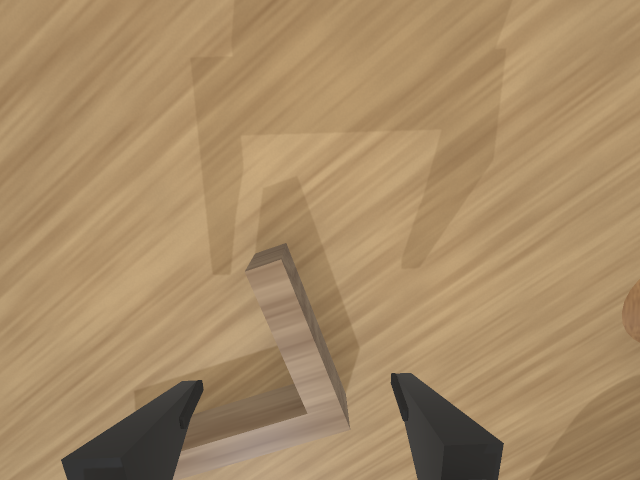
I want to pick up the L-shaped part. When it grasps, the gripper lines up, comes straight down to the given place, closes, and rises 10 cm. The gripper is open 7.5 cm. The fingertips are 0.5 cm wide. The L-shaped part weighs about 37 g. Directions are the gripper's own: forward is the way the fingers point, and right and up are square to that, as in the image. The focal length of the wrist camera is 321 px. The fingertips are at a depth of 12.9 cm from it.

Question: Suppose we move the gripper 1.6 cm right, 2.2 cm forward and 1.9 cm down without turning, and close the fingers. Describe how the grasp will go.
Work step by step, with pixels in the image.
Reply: Open fingertips: (257, 383) and (412, 377)
Their height above the table: 0.7 cm
Way in: clear.
The fingers overlap it by 1.5 cm from their tips.
Width at the pads: 1.6 cm
Once gripped, the pads press on it about 15° from head-on.
Weight: about 37 g
Center of mass: (257, 393), 3.3 cm horizontally from the middle of where it's gripped
The pads can hold that.
Answer: It's held firmly, and lifts cleanly.
